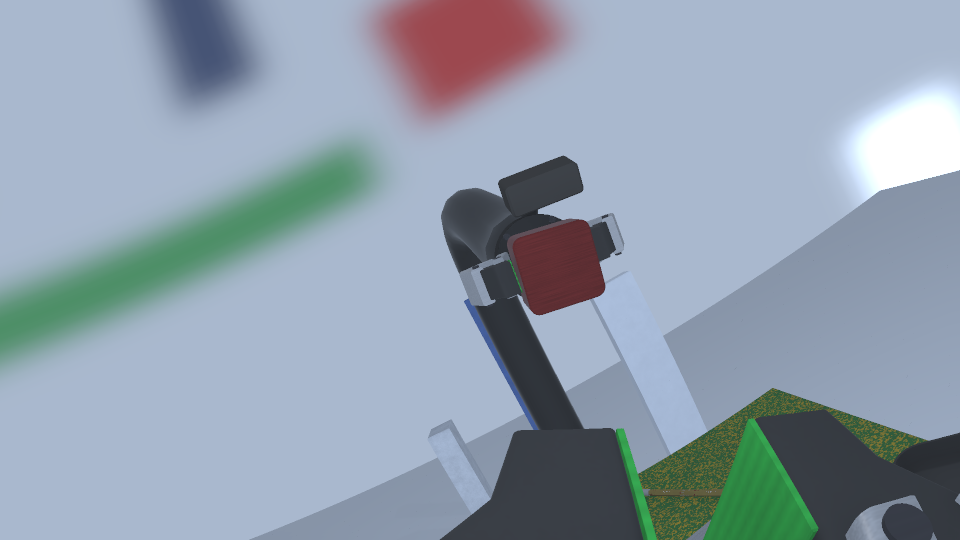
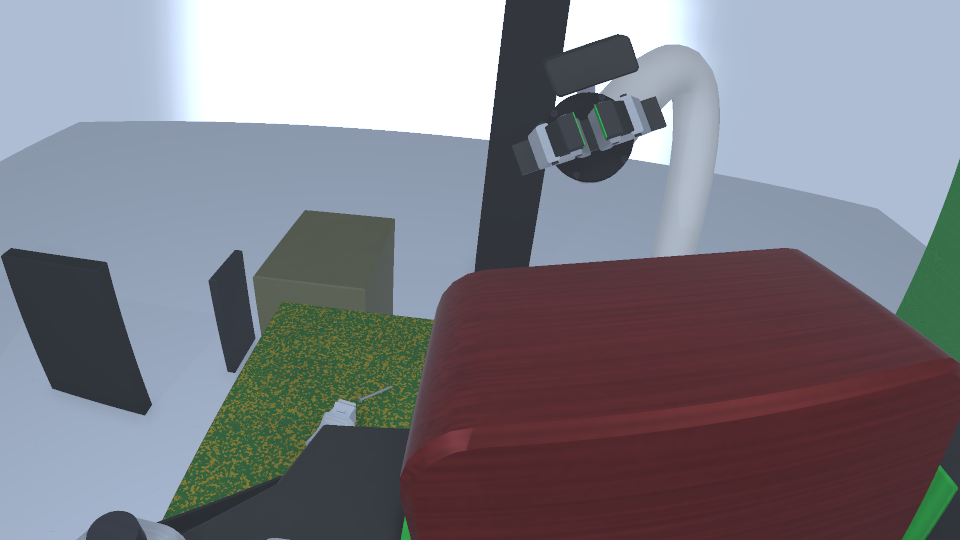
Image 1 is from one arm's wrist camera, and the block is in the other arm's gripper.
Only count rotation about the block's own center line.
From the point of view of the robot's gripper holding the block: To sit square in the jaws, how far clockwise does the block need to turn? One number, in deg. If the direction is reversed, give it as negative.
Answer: 4.4

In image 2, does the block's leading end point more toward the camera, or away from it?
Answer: away

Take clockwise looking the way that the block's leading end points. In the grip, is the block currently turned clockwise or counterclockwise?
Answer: counterclockwise

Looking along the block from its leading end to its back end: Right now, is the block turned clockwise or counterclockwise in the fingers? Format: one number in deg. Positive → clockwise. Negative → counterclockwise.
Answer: 4.4

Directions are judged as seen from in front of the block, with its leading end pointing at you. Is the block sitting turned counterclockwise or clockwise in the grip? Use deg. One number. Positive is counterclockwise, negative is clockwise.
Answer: -4.4
